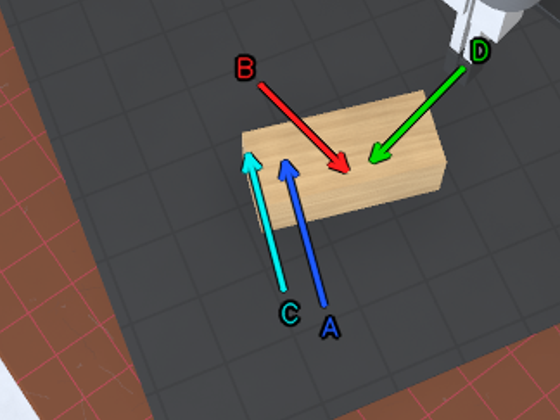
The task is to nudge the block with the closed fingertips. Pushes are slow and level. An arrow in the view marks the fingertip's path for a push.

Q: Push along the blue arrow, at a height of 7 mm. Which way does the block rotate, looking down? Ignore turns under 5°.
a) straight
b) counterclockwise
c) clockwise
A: c
